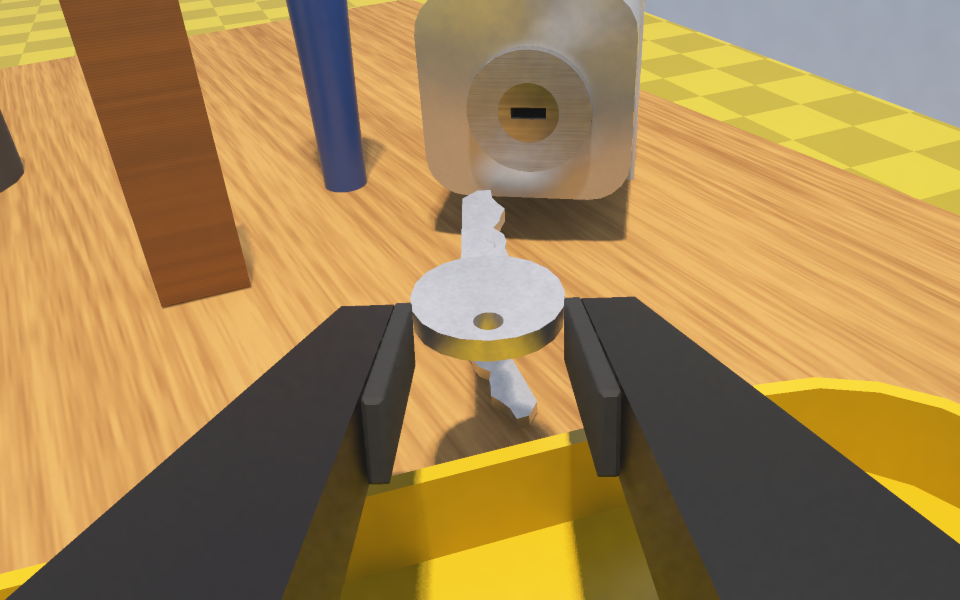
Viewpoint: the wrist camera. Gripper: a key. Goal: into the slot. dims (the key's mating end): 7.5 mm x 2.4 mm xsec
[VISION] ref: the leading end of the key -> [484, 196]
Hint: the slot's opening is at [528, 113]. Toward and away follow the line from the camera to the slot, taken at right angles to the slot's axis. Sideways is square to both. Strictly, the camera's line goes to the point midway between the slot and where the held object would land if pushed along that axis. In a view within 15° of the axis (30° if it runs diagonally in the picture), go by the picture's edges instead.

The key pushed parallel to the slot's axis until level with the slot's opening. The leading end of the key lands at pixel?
[519, 113]
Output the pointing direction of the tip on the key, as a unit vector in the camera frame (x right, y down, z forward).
[-0.01, -0.55, 0.83]
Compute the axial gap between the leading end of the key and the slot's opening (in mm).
41.5 mm
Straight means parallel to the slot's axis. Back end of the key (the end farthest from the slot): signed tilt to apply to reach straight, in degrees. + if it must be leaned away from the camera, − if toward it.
4°
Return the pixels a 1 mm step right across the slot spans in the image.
4.6
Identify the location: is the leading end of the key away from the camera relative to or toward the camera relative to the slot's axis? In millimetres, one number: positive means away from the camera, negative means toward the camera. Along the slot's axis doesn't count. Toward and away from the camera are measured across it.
+0.7
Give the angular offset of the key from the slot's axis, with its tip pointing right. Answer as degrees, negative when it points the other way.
-11
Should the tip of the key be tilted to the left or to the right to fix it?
The tip should be tilted to the right.
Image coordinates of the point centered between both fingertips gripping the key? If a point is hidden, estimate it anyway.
[488, 331]
